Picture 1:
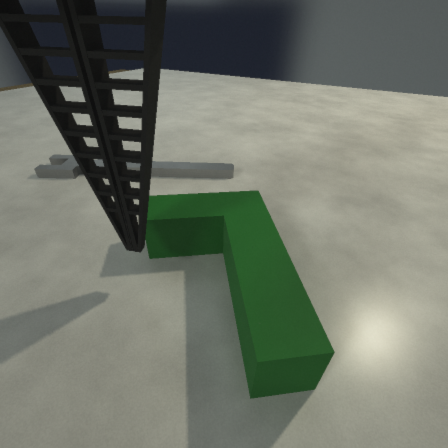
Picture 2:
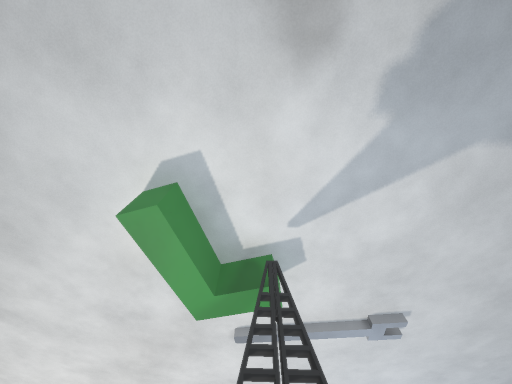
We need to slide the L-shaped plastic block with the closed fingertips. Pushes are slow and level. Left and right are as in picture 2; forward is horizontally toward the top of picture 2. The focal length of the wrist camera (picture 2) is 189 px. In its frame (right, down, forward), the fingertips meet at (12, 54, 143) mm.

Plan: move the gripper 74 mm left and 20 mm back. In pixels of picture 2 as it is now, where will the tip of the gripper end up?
(178, 279)

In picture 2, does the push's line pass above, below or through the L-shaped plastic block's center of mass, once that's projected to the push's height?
Through it

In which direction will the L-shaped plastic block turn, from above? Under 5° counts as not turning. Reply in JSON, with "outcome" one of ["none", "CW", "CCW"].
{"outcome": "none"}

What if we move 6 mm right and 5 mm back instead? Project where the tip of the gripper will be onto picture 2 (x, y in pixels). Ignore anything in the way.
(279, 267)

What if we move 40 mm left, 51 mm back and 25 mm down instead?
(227, 278)

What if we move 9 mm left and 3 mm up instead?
(259, 266)
